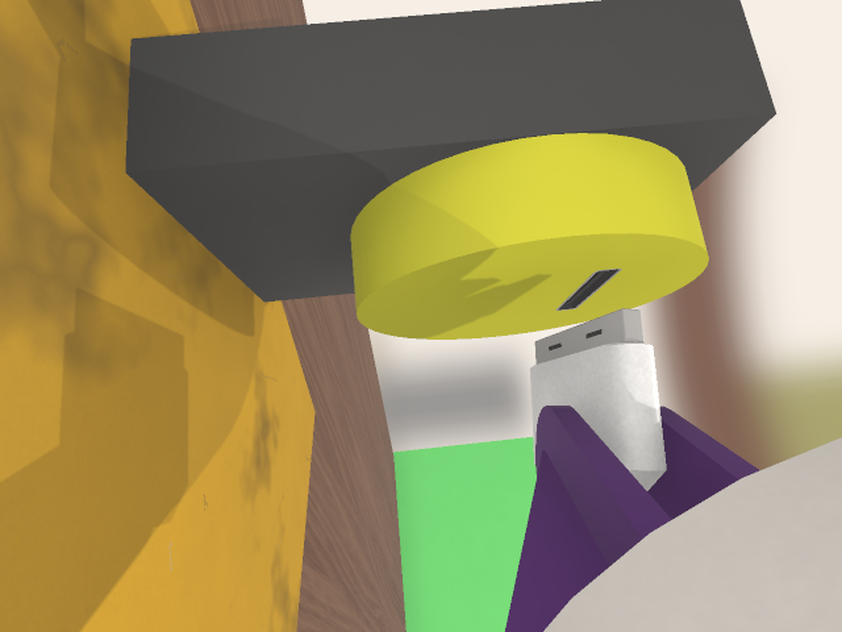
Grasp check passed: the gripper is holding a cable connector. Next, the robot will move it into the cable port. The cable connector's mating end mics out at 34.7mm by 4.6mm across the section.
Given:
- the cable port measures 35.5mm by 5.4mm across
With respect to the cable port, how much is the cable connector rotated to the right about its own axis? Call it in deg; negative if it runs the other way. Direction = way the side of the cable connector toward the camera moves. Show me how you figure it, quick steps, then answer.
Across its leading end, its midline runs from (572, 326) to (589, 328)
Matched to the cable port, that would run from (570, 327) to (590, 327)
So it's rolled about 17° to the right
Answer: 17
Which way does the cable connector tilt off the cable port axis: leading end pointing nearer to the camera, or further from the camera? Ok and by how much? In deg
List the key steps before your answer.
If it were straight, the cable connector would be seen about 80° from end-on
It's seen about 77° from end-on
Its rear end leans 80 - 77 = 3° nearer to the camera, so its leading end points further from the camera
Answer: 3 degrees further
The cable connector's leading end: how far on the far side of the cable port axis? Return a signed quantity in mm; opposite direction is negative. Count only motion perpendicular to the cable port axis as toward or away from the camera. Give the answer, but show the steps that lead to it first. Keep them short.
Leading end at (580, 327), cable port at (584, 292)
Gap along the axis ≈ 12.6 mm
Pushed straight in, it lands at (571, 275)
Its miss has a component of 18.6 px nearer to the camera
Scale that way ≈ 1.03 px/mm
Offset = 18.6 / 1.03 = 18.1 mm
Answer: -18.1
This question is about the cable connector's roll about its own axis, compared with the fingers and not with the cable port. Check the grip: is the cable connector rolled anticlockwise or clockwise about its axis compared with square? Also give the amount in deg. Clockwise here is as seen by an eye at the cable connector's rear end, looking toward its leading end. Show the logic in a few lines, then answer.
Across its leading end, its midline runs from (572, 326) to (589, 328)
Square in the fingers, that would run from (570, 327) to (590, 327)
So it's rolled about 17° clockwise
Answer: 17 degrees clockwise
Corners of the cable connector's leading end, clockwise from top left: (534, 341), (622, 307), (641, 309), (549, 342)
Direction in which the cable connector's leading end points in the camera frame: [0.00, -0.97, 0.25]
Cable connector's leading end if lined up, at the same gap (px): (593, 338)
